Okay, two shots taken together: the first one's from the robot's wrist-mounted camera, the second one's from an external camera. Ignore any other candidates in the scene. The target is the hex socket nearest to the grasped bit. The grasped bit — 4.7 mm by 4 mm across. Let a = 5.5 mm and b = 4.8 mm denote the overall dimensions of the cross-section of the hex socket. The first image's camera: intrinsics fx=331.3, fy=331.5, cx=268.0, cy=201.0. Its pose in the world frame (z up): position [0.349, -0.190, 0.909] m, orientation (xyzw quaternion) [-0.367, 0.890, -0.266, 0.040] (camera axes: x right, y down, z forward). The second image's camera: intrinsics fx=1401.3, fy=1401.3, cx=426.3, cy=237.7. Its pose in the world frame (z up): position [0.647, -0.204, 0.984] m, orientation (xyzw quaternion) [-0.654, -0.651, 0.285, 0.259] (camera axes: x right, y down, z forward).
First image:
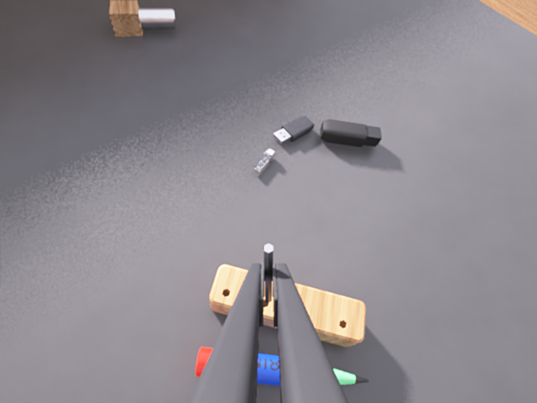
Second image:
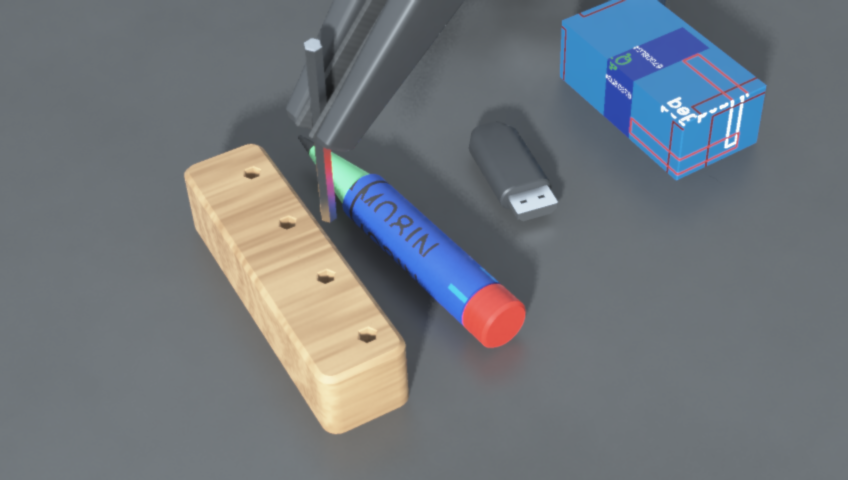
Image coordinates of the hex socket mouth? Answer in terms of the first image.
(265, 303)
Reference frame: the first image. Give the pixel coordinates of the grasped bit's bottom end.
(268, 299)
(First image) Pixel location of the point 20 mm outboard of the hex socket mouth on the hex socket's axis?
(269, 295)
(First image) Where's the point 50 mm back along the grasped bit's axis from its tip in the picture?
(268, 264)
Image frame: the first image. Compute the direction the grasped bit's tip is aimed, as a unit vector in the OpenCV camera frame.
[0.00, 0.56, 0.83]
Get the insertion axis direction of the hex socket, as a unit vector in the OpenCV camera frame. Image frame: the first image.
[-0.12, 0.50, 0.85]
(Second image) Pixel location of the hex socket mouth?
(325, 276)
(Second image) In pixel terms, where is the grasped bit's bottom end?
(328, 216)
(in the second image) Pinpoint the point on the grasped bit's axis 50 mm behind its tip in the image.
(317, 93)
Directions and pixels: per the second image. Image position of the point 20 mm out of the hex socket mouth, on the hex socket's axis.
(319, 227)
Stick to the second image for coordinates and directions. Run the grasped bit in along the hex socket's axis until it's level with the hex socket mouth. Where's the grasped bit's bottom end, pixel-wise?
(335, 272)
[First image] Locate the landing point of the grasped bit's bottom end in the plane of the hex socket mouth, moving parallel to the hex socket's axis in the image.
(264, 308)
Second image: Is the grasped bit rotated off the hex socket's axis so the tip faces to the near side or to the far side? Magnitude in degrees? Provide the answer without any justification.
Far side, 8°
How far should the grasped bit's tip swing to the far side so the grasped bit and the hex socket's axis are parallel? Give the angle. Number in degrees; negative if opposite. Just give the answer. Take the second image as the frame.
-8
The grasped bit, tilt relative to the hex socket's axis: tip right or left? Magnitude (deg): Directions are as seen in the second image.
Left, 1°
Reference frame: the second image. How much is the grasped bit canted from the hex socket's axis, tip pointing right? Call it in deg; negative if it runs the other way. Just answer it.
-1
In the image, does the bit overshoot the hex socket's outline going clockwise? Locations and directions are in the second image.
No.
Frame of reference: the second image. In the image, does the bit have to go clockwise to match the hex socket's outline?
Yes.
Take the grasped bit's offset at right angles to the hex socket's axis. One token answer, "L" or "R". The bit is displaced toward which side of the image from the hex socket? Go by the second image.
R
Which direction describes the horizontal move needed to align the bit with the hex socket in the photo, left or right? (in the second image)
Left
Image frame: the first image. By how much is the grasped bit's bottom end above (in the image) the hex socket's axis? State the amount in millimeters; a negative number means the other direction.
-3.0
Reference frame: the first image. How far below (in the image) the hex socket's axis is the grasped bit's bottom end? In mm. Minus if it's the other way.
3.0
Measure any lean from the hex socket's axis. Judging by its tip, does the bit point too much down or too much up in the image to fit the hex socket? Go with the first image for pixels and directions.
down
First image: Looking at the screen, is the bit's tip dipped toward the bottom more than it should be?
Yes
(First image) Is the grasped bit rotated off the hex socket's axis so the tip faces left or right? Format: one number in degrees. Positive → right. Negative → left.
7
